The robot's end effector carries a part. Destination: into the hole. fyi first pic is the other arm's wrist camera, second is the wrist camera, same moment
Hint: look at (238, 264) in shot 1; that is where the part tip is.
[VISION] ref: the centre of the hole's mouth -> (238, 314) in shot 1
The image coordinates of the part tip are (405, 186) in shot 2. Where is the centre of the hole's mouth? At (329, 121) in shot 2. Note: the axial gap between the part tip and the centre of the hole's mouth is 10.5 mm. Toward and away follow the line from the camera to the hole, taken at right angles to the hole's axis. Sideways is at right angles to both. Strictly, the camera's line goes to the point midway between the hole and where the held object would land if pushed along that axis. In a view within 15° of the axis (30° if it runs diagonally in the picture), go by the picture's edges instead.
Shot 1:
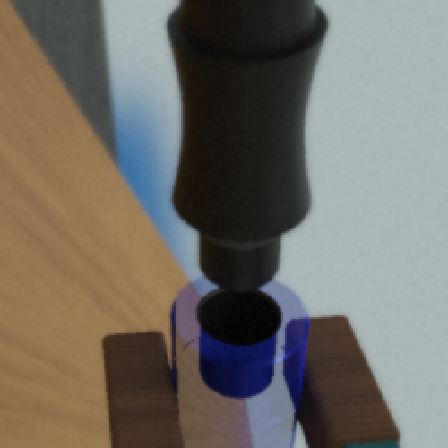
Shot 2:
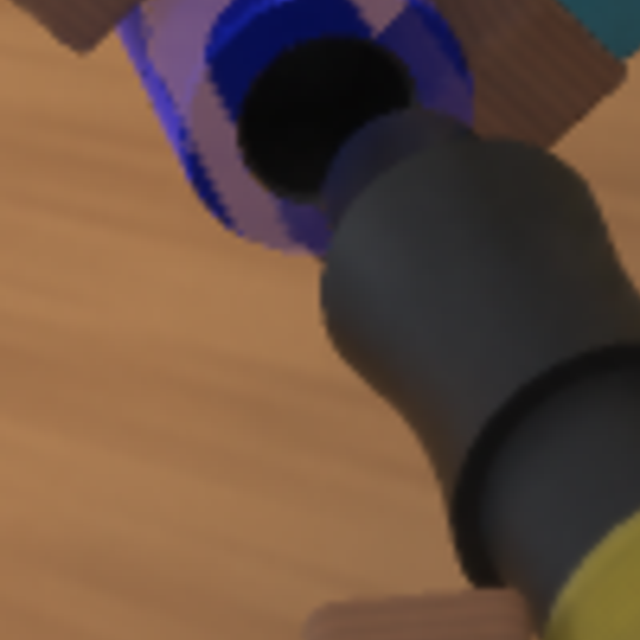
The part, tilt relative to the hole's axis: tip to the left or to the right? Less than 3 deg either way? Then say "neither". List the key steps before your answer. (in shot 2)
Tip at (405, 186)
30 mm back along its center line: (590, 457)
If it were straight, that would be at (575, 461)
The difference has a component of 14.7 px to the right
At about 21.01 px/mm, that's 14.7 / 21.01 = 0.7 mm
Its tail end leans asin(0.7 / 30) = 1° that way, so its tip points to the left
Answer: neither
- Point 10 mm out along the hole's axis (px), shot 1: (241, 257)
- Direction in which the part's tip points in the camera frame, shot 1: [0.09, 0.79, 0.60]
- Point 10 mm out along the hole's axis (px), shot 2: (373, 195)
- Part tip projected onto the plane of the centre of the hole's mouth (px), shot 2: (357, 108)
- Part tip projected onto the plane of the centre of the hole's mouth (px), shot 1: (235, 323)
